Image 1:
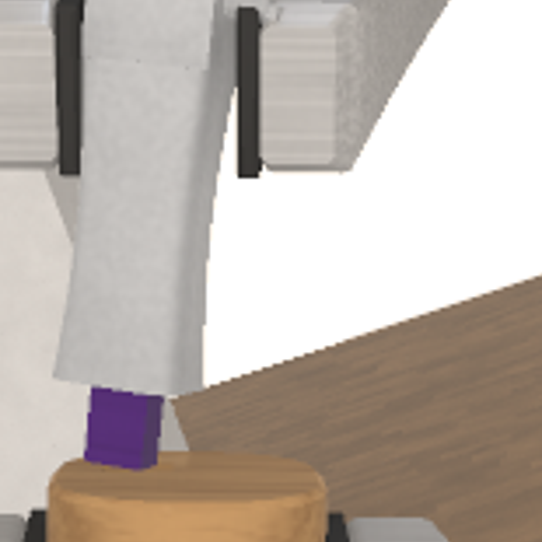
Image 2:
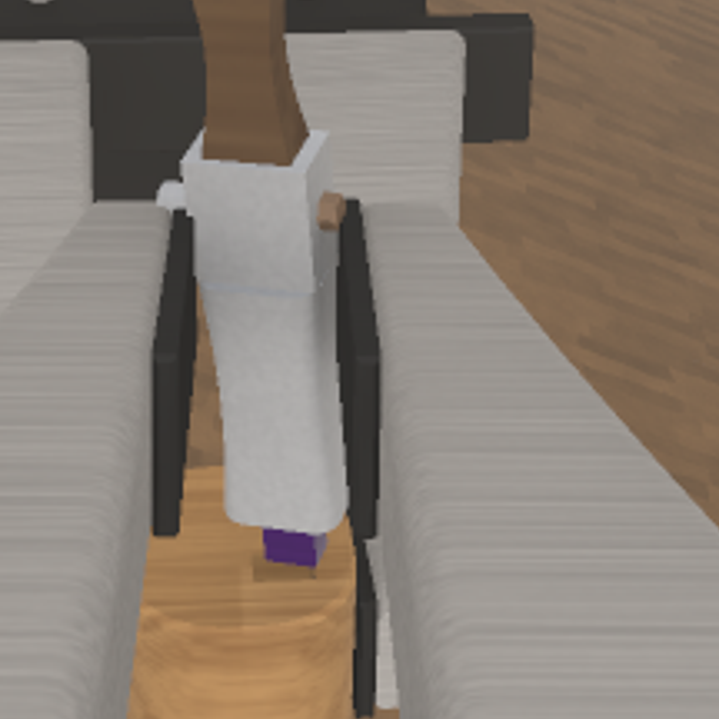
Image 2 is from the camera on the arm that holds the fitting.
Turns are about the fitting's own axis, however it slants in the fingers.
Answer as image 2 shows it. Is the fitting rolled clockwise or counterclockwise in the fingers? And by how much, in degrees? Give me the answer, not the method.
Clockwise, 18°

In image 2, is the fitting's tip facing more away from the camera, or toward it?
Away

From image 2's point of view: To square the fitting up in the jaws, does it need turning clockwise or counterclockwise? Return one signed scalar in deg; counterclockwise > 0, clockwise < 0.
+18

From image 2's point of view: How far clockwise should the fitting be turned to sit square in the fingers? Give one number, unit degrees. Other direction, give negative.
-18
